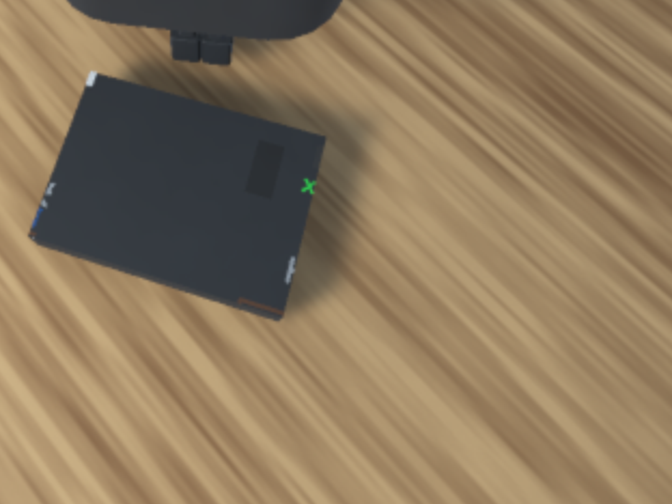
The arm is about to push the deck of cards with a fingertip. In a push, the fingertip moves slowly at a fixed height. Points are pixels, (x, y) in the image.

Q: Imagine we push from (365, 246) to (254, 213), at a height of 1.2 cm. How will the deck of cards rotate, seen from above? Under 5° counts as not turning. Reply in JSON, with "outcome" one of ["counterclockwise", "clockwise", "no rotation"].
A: {"outcome": "no rotation"}
